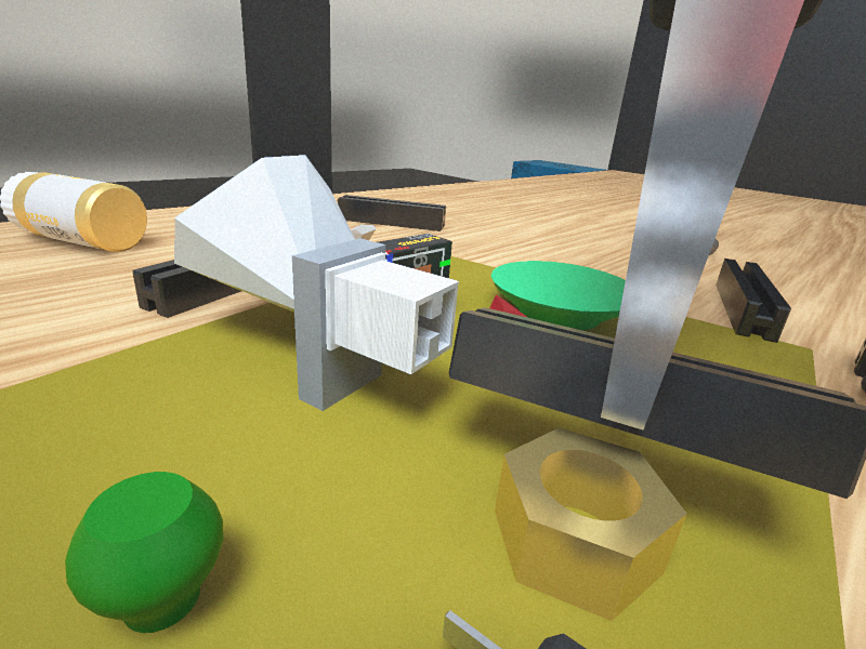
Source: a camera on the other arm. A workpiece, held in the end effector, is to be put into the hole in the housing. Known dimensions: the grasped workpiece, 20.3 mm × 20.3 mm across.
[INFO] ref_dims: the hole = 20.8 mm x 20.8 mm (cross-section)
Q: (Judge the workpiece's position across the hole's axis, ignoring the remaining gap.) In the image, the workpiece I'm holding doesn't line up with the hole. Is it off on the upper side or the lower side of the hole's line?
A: lower
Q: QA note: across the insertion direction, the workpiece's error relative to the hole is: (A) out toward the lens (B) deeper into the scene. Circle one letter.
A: B
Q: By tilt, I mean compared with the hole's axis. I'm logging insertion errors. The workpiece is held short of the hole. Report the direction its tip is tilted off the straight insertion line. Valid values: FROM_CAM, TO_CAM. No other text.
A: TO_CAM
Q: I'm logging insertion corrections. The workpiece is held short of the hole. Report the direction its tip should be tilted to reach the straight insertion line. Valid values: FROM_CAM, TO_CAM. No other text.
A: FROM_CAM
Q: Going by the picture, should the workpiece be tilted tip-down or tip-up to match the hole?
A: tip-up
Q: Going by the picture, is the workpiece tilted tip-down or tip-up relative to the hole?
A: tip-down
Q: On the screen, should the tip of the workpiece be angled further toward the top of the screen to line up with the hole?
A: Yes
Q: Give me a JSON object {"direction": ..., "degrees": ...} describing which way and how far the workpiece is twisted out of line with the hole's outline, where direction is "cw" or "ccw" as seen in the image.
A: {"direction": "cw", "degrees": 15}
